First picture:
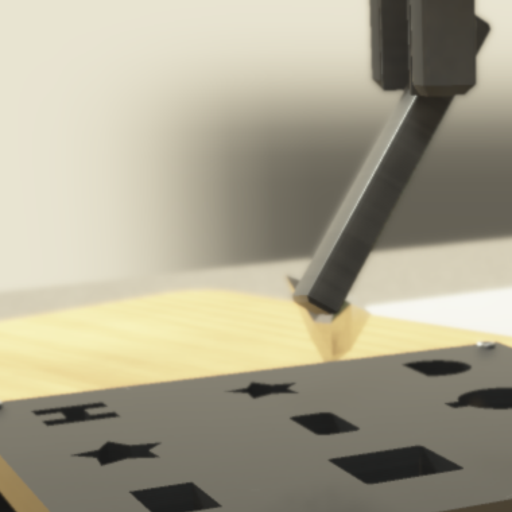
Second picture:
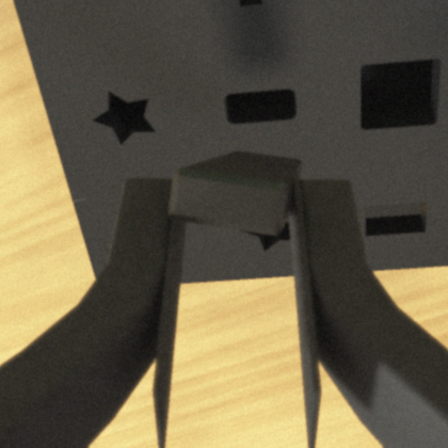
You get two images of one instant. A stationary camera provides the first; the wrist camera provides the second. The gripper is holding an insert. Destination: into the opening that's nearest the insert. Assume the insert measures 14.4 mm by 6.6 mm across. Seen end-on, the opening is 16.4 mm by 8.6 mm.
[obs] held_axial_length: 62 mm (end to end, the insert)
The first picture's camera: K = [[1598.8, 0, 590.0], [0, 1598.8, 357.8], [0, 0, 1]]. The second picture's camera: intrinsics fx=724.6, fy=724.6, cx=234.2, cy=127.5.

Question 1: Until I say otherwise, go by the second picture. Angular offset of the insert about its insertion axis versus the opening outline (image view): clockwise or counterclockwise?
clockwise

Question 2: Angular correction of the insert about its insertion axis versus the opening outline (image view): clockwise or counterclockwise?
counterclockwise

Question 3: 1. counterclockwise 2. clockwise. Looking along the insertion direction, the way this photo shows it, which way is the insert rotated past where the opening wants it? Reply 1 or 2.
2

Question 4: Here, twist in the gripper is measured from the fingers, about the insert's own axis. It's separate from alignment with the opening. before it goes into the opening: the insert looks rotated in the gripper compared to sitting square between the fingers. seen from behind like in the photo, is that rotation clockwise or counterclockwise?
clockwise

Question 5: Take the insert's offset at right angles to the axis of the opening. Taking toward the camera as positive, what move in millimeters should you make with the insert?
1.6 mm

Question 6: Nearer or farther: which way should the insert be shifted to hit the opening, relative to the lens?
Nearer

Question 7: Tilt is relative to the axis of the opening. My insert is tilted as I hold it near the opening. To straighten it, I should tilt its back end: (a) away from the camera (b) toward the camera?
a

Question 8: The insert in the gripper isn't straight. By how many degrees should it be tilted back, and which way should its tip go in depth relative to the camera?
34°, tip toward the camera

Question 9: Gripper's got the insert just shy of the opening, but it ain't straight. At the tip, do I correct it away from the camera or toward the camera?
Toward

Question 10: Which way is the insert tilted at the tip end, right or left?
Right

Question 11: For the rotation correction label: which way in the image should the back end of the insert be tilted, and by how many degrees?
Right, 5°
